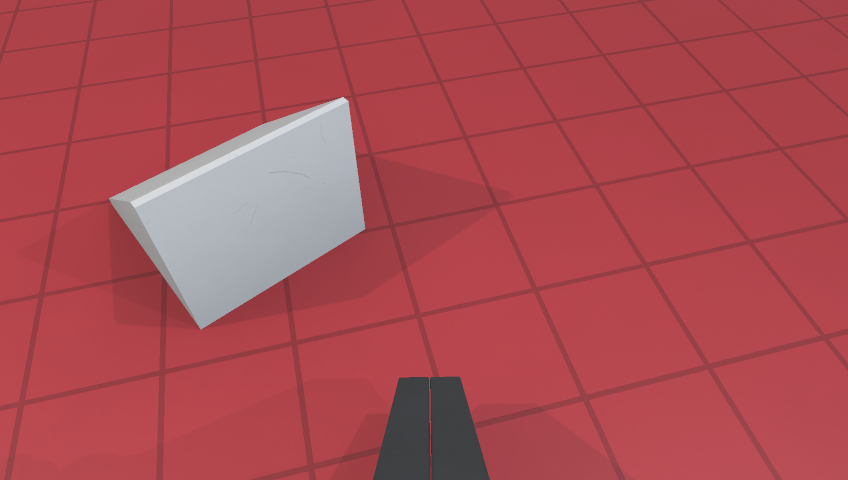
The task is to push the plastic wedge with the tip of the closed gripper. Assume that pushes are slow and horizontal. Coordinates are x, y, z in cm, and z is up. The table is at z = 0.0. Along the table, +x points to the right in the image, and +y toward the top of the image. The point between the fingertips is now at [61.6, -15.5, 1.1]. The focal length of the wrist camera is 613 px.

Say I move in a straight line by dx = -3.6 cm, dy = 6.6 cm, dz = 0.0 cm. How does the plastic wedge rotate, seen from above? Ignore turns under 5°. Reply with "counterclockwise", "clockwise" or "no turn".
counterclockwise

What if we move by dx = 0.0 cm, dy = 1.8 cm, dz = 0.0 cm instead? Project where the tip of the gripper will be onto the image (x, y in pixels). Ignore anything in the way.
[429, 335]

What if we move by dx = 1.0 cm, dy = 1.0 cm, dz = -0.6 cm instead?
[478, 383]

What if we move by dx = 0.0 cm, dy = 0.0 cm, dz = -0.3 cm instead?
[430, 421]
